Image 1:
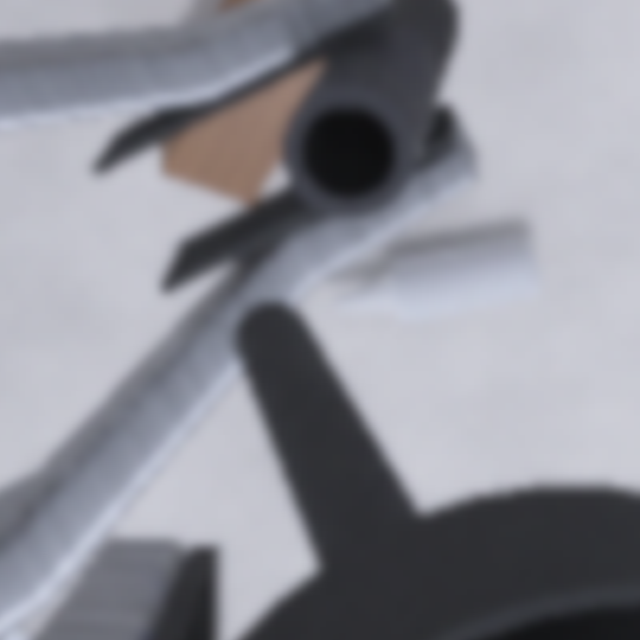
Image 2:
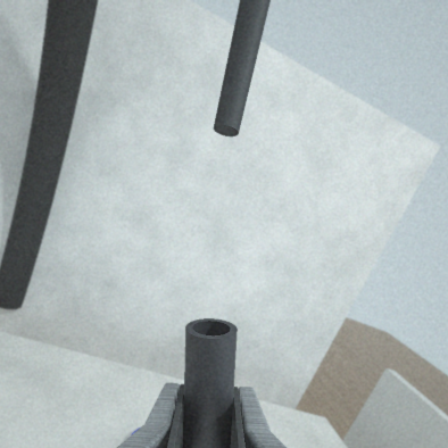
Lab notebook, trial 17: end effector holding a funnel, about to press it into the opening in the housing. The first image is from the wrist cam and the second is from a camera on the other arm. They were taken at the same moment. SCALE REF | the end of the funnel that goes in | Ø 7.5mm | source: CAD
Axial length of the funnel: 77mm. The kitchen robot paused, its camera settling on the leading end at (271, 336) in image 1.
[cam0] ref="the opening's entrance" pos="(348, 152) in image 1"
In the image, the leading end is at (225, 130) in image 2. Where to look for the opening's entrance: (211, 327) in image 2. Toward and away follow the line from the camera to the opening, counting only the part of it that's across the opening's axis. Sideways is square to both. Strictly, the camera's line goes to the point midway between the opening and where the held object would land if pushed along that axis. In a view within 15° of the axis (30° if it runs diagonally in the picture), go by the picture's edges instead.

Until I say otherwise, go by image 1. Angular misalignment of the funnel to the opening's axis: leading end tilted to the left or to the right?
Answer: Left
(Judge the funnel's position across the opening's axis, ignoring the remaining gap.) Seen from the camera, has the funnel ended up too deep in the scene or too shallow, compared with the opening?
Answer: Too deep
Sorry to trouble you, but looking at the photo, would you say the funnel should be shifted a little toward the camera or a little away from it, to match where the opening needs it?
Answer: toward
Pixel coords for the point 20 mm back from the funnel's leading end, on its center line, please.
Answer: (321, 441)
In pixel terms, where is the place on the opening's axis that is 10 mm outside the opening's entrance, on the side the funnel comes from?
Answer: (335, 179)
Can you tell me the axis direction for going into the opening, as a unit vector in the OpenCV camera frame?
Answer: [0.02, -0.16, 0.99]
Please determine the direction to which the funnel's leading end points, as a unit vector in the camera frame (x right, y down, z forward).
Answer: [-0.31, -0.18, 0.93]
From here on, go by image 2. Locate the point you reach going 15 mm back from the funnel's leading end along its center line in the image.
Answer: (240, 67)
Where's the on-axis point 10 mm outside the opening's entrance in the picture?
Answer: (212, 291)
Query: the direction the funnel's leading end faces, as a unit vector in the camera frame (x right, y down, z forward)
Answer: [-0.22, 0.98, -0.03]
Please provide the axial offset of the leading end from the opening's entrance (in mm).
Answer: 48.6
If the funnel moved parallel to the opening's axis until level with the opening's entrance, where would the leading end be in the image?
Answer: (216, 329)
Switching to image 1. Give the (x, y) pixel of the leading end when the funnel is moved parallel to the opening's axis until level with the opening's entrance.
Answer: (348, 168)
